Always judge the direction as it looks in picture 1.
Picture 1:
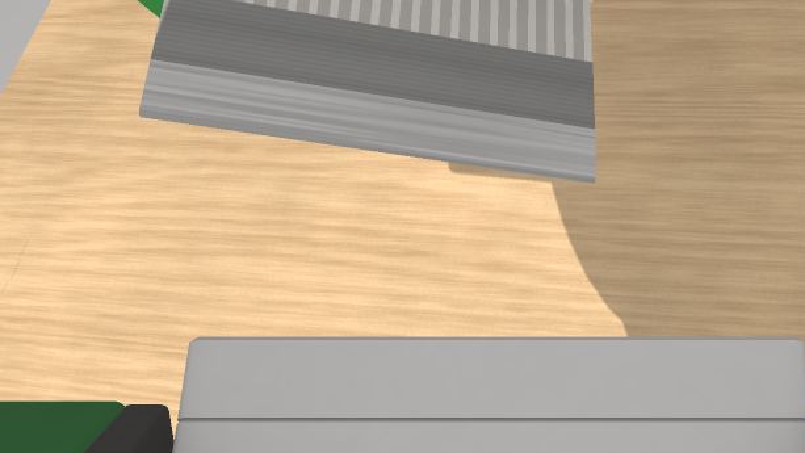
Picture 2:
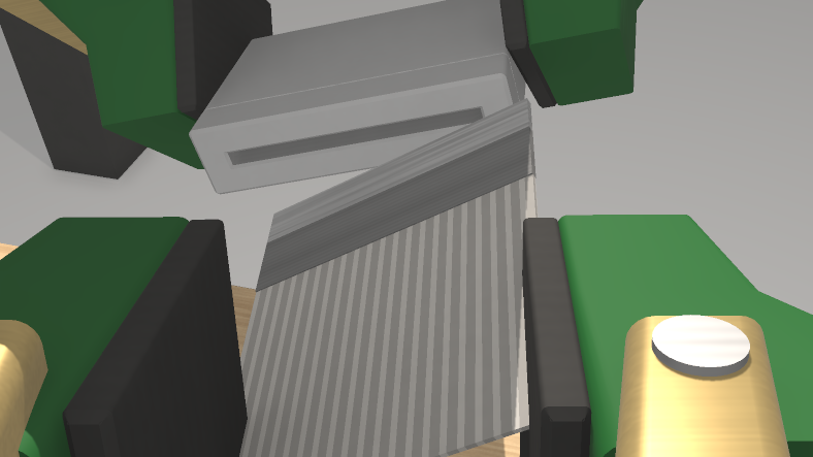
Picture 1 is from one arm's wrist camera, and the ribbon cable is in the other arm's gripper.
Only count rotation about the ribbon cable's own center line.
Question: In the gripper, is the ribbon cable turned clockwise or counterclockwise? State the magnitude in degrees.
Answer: Clockwise, 29°
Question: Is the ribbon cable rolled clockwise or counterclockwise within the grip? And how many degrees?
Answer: Clockwise, 29°
